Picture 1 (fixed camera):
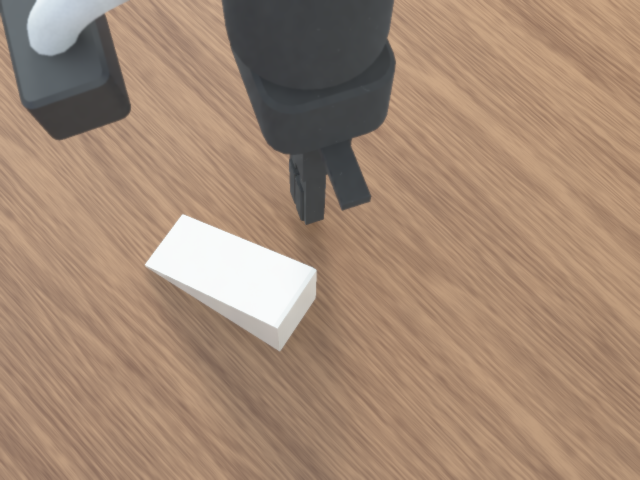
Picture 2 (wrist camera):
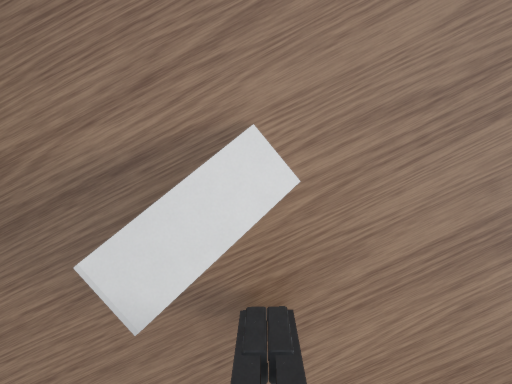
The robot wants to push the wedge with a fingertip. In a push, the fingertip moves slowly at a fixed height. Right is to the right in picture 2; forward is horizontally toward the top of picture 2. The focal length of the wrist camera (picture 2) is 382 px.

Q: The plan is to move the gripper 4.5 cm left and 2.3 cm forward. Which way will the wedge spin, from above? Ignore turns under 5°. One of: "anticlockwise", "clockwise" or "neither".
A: clockwise

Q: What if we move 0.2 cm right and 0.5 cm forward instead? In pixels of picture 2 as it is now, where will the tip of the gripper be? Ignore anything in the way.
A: (271, 307)

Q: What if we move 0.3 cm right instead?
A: (273, 319)
